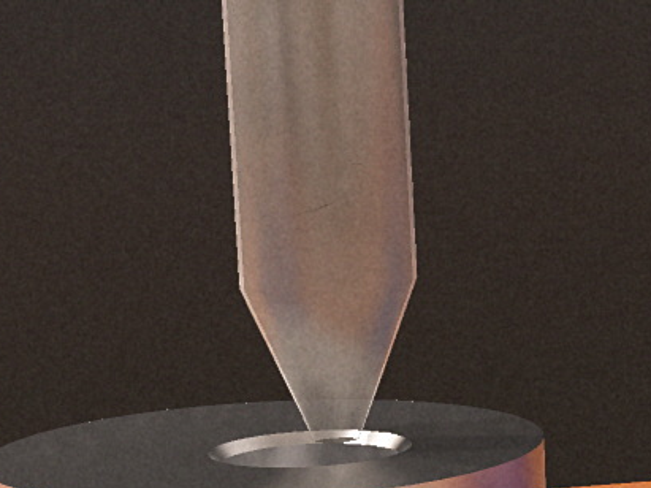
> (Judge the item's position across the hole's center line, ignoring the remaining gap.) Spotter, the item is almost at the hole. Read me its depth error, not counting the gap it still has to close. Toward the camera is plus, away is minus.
-3 mm
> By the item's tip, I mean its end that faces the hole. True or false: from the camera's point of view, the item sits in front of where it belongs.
False
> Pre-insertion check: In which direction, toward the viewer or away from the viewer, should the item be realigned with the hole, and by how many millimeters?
Toward the viewer, 3 mm
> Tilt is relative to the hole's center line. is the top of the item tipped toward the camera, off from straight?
no
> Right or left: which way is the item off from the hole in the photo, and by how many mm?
Right, 4 mm
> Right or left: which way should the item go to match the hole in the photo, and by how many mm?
Left, 4 mm
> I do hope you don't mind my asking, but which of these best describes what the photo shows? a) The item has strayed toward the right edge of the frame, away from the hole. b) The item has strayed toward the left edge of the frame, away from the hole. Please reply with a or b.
a
